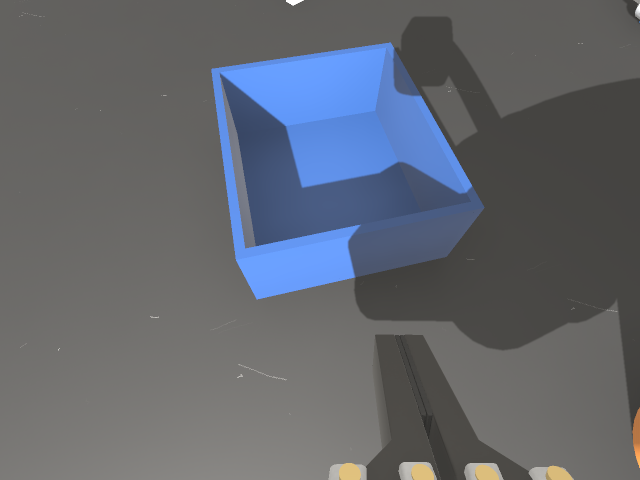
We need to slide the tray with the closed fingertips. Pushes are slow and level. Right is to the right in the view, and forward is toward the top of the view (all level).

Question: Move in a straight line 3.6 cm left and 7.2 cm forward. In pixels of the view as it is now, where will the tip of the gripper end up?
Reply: (303, 192)

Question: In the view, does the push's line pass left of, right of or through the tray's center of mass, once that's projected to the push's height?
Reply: Left of it

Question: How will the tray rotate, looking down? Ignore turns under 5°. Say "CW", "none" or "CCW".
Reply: CW
